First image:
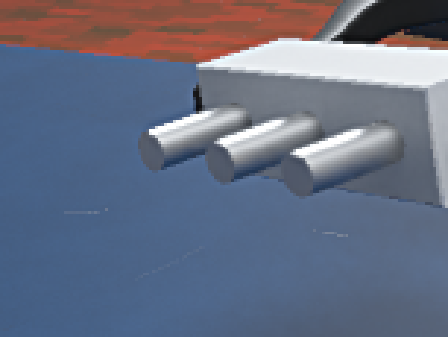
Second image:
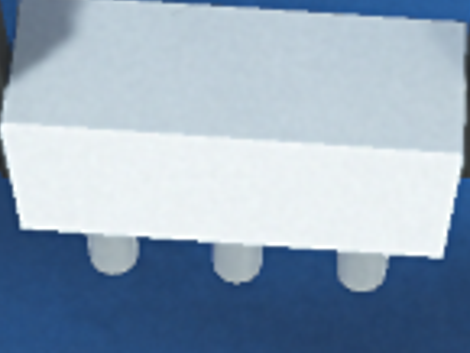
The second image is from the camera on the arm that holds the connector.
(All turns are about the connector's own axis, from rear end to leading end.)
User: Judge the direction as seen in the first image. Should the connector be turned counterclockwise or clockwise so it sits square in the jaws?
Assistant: clockwise
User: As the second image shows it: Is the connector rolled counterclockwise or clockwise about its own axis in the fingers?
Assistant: clockwise
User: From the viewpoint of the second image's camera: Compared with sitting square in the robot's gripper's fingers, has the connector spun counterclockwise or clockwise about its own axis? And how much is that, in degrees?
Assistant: clockwise, 5°
